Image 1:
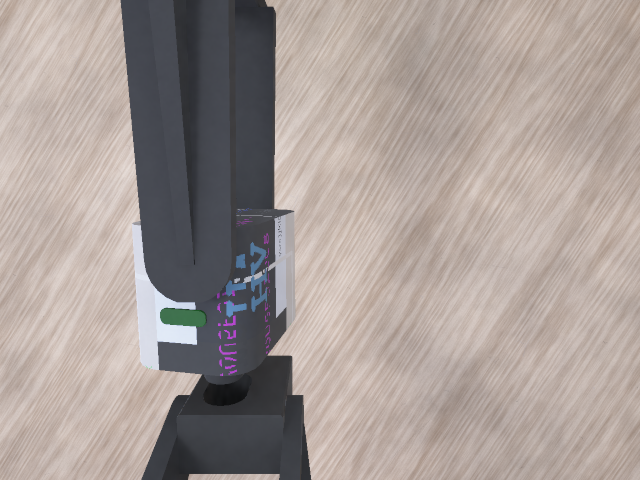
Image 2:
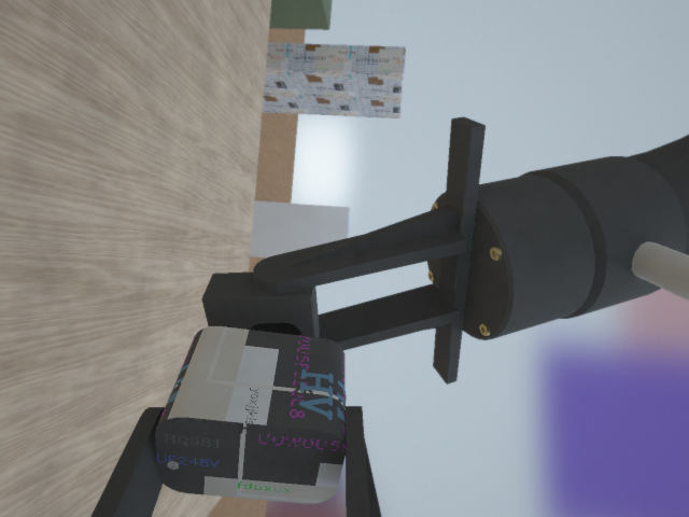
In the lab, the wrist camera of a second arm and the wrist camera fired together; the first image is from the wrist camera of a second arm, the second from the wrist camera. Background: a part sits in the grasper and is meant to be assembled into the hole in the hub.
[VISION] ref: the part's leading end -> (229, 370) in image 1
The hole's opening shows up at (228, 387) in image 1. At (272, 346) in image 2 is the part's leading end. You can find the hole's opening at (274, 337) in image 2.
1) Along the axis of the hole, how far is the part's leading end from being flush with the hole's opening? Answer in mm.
5.3 mm
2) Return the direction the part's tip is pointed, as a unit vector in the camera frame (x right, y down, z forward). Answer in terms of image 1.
[0.00, 0.99, 0.15]
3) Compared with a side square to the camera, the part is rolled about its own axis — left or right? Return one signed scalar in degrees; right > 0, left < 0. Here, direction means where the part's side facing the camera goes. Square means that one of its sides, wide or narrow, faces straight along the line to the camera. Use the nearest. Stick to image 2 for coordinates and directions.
-3
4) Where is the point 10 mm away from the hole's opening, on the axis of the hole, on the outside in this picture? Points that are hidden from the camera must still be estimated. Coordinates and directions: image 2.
(270, 357)
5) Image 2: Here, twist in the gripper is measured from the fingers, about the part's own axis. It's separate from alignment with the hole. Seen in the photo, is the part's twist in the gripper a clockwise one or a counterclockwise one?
It's a clockwise twist.
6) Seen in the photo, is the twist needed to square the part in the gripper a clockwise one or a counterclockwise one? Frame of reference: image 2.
It's a counterclockwise twist.
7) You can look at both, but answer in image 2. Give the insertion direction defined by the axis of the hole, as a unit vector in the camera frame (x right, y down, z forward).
[-0.01, -0.51, 0.86]
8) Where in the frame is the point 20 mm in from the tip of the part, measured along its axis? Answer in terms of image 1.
(227, 301)
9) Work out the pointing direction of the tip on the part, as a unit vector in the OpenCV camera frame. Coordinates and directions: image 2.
[-0.01, -0.51, 0.86]
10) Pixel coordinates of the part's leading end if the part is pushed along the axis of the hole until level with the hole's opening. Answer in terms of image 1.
(229, 387)
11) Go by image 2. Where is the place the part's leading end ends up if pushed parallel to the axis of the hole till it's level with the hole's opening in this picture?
(274, 336)
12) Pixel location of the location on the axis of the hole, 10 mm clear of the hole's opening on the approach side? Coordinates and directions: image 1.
(227, 354)
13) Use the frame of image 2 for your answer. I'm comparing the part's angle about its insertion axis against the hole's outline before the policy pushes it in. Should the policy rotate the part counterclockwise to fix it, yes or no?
Yes.
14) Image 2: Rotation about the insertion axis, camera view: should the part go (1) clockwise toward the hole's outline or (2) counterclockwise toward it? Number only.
2
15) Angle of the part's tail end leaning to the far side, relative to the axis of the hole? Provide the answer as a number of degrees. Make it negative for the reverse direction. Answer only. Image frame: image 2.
0
